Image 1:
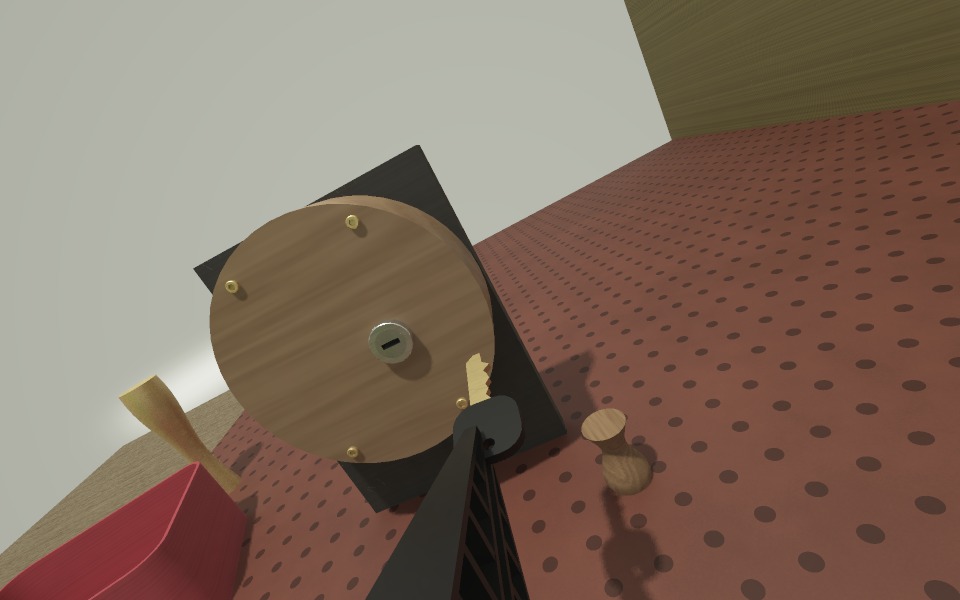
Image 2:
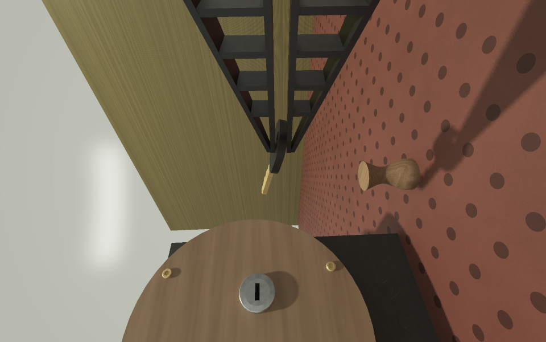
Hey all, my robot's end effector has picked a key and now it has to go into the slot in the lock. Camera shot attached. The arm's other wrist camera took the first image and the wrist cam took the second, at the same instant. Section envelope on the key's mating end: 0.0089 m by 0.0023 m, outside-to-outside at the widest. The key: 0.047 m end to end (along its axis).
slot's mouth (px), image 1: [390, 343]
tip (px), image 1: [477, 356]
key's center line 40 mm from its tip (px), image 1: [489, 440]
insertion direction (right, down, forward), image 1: [0.00, -0.33, 0.94]
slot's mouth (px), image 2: [257, 291]
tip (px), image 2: [263, 190]
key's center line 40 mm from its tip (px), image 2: [279, 140]
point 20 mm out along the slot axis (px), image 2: [254, 281]
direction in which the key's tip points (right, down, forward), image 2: [-0.21, 0.62, 0.76]
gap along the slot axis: 0.0407 m
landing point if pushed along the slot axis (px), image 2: [266, 224]
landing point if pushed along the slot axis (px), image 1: [477, 316]
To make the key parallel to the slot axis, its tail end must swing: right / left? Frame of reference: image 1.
left
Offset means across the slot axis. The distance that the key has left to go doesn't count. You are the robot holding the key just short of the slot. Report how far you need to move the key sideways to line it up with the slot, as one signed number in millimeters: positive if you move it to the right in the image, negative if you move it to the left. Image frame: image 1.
-36.3 mm
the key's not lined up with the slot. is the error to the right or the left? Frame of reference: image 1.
to the right
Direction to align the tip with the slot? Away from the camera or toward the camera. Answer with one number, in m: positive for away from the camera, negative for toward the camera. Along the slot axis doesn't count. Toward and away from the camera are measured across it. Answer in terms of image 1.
0.0235
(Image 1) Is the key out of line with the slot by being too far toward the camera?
Yes
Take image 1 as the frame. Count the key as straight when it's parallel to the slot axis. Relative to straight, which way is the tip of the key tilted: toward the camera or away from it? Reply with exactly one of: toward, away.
toward
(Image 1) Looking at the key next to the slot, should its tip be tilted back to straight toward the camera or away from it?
Its tip should be tilted back away from the camera.
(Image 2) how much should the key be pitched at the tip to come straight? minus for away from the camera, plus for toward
+3°
